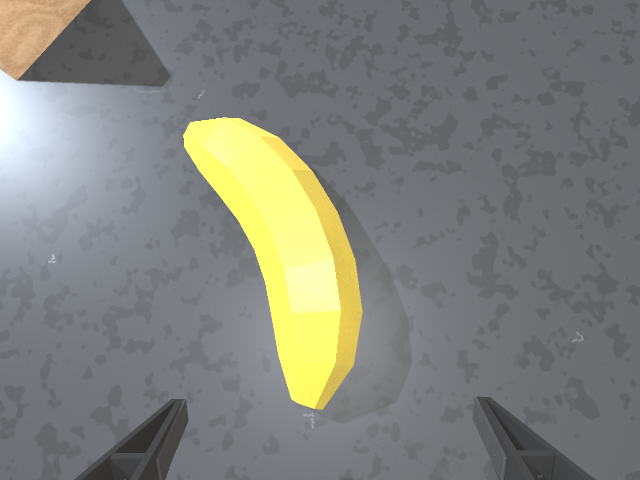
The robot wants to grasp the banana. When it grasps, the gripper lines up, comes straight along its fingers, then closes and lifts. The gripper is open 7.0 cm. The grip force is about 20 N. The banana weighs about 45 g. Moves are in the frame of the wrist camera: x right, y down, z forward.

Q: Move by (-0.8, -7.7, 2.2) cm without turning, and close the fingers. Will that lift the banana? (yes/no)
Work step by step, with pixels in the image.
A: Open fingertips: (182, 118) and (422, 114)
Their height above the table: 3.7 cm
Way in: clear.
Between the pads: nothing. They close 1.6 cm short of it.
Answer: no
